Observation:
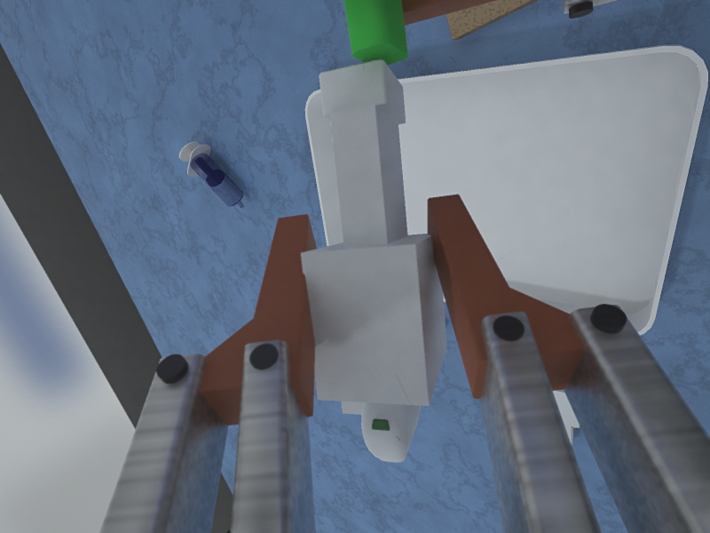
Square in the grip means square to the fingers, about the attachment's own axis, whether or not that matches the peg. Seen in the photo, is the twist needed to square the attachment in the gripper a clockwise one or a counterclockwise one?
It's a clockwise twist.
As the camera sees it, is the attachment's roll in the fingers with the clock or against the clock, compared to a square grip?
against the clock
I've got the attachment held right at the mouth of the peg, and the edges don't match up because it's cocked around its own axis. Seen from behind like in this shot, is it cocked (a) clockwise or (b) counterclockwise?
a
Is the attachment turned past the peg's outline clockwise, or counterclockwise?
clockwise
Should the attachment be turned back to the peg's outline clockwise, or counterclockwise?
counterclockwise
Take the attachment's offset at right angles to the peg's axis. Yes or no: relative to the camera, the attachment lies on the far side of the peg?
Yes
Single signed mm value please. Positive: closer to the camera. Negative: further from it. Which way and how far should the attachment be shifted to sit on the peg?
10.3
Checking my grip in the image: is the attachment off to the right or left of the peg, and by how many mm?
Left, 4.2 mm
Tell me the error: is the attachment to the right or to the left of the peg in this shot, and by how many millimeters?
To the left, 4.2 millimeters
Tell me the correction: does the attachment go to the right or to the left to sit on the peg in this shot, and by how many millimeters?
To the right, 4.2 millimeters
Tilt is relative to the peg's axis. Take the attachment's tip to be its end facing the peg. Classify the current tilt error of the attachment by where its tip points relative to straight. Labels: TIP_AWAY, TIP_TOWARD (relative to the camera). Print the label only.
TIP_AWAY
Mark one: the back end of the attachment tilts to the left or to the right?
left
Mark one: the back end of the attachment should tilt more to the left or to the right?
right
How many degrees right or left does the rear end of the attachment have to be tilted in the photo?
3° right.
